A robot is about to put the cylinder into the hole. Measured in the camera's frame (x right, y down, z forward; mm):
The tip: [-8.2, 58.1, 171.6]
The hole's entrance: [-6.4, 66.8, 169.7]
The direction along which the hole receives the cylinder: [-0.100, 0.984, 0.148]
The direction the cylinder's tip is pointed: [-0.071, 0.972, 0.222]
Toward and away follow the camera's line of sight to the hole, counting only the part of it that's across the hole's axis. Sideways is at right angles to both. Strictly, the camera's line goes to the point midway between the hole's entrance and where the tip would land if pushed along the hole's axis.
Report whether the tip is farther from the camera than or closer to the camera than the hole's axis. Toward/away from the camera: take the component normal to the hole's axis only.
Farther
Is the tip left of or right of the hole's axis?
Left
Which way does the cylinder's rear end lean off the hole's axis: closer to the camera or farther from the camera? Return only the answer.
Closer
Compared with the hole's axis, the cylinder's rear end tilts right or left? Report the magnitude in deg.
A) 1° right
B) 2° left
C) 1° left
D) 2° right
B
